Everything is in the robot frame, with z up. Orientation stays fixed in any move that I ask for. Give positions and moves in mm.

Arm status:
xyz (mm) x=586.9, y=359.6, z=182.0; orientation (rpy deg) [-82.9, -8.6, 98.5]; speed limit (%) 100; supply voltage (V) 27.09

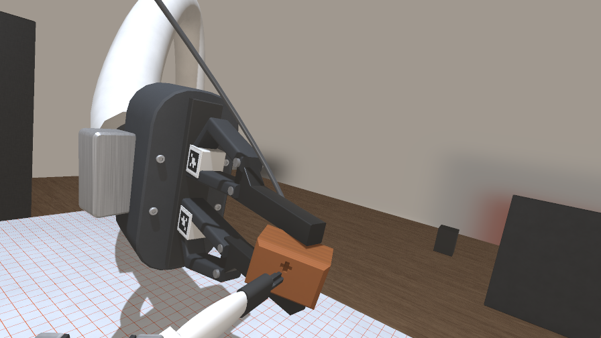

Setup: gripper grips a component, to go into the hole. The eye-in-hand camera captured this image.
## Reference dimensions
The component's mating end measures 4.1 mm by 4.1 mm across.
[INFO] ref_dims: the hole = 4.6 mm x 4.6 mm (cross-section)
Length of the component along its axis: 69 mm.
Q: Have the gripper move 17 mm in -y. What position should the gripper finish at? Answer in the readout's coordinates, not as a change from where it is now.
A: x=586.9, y=342.6, z=182.0
